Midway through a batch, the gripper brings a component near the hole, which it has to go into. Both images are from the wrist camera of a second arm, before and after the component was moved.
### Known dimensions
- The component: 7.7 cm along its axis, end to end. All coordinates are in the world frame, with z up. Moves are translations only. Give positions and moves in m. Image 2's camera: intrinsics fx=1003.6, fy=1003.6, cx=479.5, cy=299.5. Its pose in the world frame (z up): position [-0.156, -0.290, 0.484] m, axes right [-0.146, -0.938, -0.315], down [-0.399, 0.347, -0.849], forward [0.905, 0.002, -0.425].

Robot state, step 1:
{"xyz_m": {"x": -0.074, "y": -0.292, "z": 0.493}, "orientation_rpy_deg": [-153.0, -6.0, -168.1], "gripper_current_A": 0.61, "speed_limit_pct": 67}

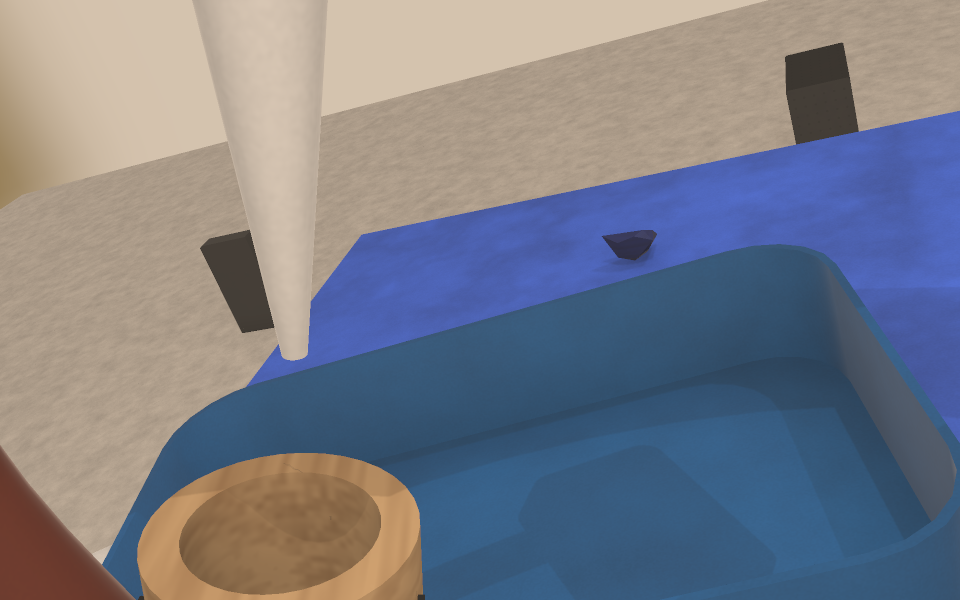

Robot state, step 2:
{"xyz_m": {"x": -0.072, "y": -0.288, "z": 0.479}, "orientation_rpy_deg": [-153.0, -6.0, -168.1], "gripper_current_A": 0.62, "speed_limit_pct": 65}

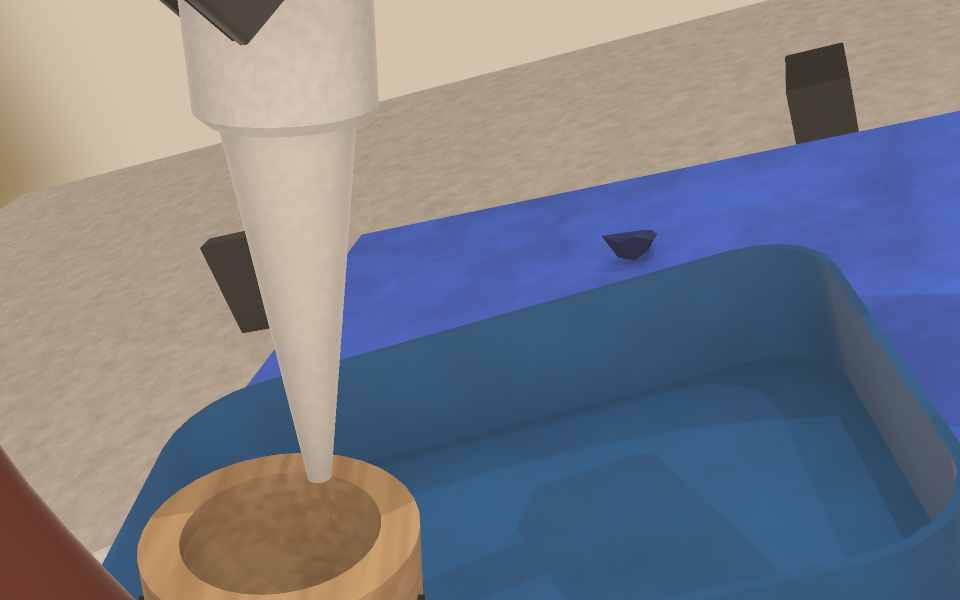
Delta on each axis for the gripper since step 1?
{"x": 0.002, "y": 0.004, "z": -0.014}
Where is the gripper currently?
{"x": -0.072, "y": -0.288, "z": 0.479}
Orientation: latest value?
[-153.0, -6.0, -168.1]
